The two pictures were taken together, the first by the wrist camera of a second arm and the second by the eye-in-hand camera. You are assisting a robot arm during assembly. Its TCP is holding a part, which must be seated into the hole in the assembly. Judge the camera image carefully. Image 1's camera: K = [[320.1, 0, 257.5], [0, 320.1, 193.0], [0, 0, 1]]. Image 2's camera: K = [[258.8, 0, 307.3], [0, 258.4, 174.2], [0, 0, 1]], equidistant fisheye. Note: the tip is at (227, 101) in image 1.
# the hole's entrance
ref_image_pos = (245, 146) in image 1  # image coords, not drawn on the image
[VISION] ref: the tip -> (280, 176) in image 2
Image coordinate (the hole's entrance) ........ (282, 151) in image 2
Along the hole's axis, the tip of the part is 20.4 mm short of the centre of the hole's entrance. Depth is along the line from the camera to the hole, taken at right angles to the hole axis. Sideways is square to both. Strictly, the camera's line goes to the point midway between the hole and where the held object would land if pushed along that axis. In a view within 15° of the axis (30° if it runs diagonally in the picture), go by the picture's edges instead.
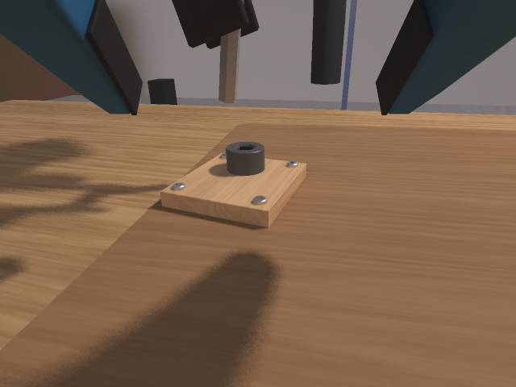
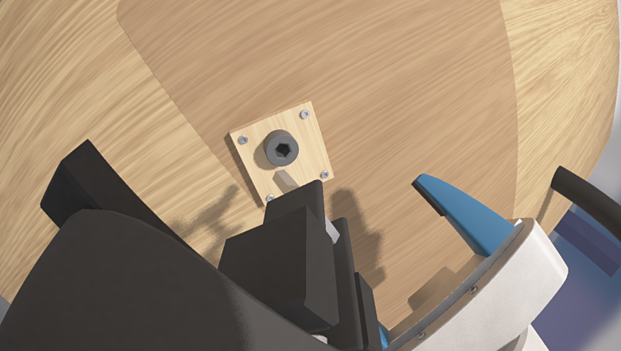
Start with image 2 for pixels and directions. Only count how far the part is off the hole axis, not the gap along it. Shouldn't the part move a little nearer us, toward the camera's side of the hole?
Yes

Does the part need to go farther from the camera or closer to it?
Closer to the camera, by 2 mm.

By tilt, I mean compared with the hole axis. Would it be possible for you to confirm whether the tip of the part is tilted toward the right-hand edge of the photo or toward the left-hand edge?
It is tilted toward the left-hand edge.

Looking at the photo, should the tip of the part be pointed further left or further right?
It should be pointed further right.

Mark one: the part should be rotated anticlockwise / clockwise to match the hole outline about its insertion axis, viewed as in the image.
clockwise
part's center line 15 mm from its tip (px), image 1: (229, 64)
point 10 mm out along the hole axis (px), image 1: (244, 125)
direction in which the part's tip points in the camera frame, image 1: [-0.10, 0.87, 0.49]
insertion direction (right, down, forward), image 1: [0.02, 0.90, 0.43]
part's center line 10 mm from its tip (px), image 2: (287, 186)
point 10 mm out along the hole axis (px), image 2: (286, 158)
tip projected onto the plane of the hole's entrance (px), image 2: (272, 159)
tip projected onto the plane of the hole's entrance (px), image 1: (230, 146)

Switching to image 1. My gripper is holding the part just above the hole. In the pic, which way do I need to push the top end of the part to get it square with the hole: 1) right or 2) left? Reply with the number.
2

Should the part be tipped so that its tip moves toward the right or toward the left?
Its tip should move toward the right.
